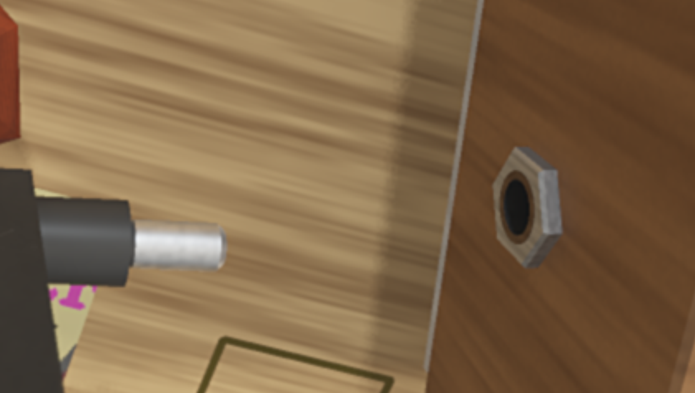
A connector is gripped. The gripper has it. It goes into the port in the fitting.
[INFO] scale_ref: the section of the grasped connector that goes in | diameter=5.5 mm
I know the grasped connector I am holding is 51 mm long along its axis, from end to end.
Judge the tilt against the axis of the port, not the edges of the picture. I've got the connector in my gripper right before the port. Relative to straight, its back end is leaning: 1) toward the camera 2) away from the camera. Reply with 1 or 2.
1
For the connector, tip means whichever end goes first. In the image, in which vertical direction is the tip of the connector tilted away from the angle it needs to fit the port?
Down
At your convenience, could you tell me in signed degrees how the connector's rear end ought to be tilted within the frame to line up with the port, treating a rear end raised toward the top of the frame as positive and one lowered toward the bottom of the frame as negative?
-4°
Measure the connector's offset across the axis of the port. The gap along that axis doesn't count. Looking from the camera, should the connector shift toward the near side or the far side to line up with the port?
Near side
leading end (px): (222, 247)
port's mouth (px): (516, 207)
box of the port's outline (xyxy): [503, 179, 530, 235]
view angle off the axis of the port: 65 degrees
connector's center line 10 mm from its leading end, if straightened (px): (133, 250)
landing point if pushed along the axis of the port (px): (511, 238)
